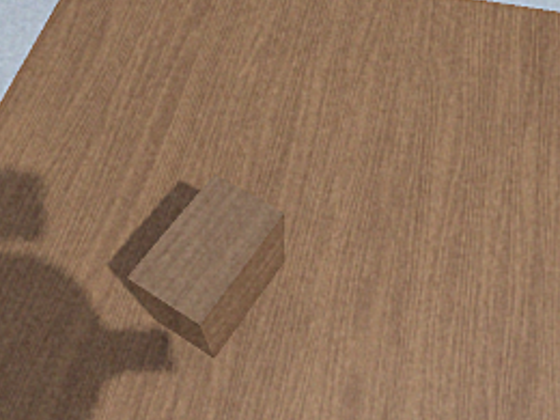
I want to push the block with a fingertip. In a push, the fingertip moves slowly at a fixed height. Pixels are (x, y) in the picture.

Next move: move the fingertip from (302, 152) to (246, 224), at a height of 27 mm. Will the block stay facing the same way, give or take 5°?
Yes.
